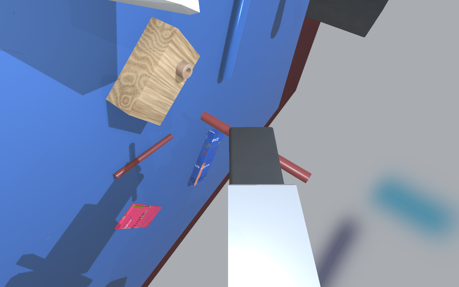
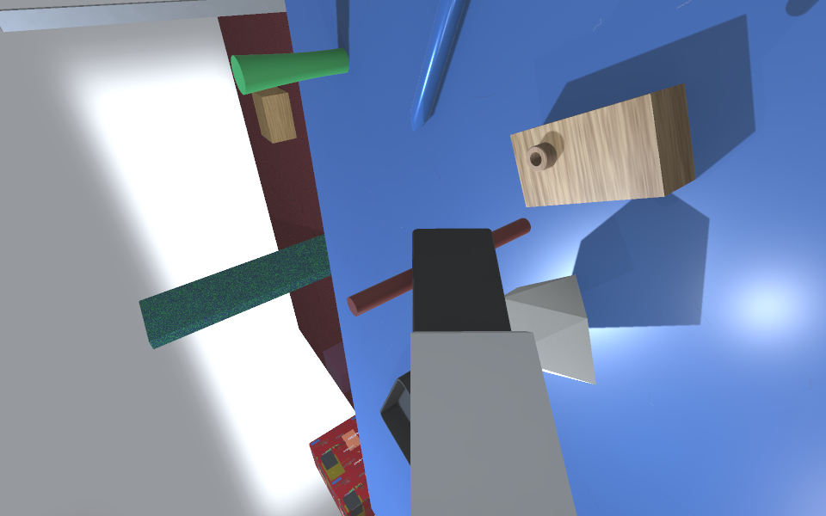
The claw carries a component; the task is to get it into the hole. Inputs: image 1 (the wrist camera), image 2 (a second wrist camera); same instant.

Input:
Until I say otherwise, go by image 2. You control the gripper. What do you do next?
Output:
Move the component 21.4 mm up in the image and 17.0 mm away from the camera. Then slide it straight in.
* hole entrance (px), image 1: [188, 72]
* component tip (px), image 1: [203, 115]
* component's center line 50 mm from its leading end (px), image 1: [278, 160]
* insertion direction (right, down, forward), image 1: [-0.81, -0.50, 0.30]
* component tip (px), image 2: [524, 225]
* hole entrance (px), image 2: [535, 159]
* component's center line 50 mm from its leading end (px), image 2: [404, 282]
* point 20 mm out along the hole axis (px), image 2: [502, 171]
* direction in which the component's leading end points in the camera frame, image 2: [0.81, -0.36, 0.46]
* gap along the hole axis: 36.4 mm
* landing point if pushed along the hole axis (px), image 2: [588, 195]
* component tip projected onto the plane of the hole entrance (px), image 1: [158, 89]
